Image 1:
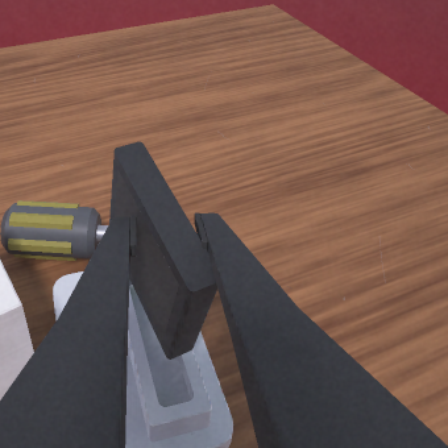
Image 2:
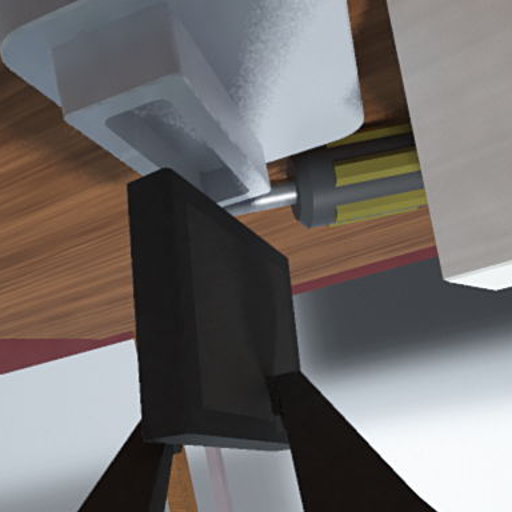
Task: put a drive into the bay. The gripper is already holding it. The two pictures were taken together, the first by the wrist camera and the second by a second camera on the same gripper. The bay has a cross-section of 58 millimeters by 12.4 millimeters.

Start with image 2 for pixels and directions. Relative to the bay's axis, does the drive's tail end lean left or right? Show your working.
Leading end at (219,228)
50 mm back along its center line: (239,441)
If it were straight, that would be at (263,438)
The difference has a component of 23.5 px left
At about 4.43 px/mm, that's 23.5 / 4.43 = 5.3 mm
Its tail end leans asin(5.3 / 50) = 6° that way, so its leading end points right
=> left
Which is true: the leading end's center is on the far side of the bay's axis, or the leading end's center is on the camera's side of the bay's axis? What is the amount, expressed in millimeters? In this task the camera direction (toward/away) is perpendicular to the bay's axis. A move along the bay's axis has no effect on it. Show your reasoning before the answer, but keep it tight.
Image 2: leading end at (219,228), bay at (191,164)
Image 1: leading end at (148,285), bay at (156,329)
Let g be the gap along the axis, d the offset away from image 2's camera, and s the offset to the right in image 2
s ≈ 3.4 mm
In image 2 it looks 14.9 mm out along the axis: 0.93 g + 0.37 d = 14.9
In image 1 it looks 15.6 mm out along the axis: 0.55 g + 0.83 d + 0.01 s = 15.6
Solving: g = 11.6 mm, d = 11.1 mm
=> far side, 11.1 mm
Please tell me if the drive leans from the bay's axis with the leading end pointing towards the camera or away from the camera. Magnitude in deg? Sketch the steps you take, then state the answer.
If it were straight, the drive would be seen about 74° from end-on
It's seen about 64° from end-on
Its tail end leans 74 - 64 = 10° towards the camera, so its leading end points away from the camera
=> away, 10°
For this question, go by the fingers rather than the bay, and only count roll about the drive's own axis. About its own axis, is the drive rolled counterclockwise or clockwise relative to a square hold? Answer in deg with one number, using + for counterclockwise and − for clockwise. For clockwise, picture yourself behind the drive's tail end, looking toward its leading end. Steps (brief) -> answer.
Across its leading end, its midline runs from (200,235) to (240,221)
Square in the fingers, that would run from (197,231) to (242,225)
So it's rolled about 23° counterclockwise
=> 23
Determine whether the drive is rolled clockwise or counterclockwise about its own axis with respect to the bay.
counterclockwise
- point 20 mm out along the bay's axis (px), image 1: (156,295)
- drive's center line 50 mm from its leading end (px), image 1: (163,209)
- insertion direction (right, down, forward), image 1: [0.00, 0.81, 0.59]
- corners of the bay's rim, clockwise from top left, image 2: (99,121), (165,96), (251,192), (207,206)
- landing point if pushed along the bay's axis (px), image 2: (209,179)
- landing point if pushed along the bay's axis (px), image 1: (148,304)
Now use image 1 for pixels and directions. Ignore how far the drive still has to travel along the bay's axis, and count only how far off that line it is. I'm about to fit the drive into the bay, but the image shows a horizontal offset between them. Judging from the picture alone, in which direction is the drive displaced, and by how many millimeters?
Left, 3.1 mm.
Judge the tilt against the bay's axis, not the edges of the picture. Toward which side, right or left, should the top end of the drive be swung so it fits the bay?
left
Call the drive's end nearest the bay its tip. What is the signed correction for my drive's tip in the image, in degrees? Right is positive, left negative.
6°
